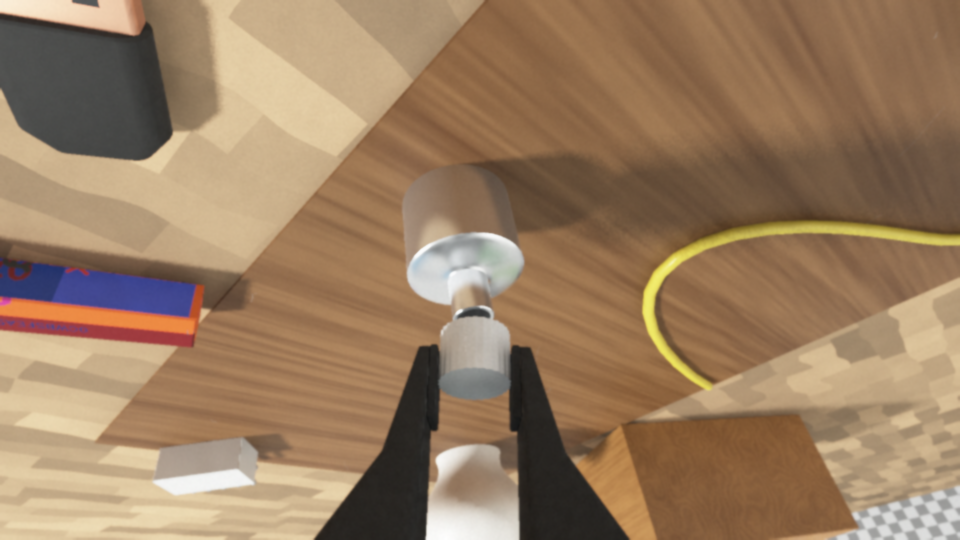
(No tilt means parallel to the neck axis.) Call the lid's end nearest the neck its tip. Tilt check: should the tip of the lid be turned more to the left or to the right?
left
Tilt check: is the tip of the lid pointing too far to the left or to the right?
right
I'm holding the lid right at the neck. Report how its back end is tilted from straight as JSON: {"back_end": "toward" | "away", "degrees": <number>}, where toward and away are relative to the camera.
{"back_end": "toward", "degrees": 2}
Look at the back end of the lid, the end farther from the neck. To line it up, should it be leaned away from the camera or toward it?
Away
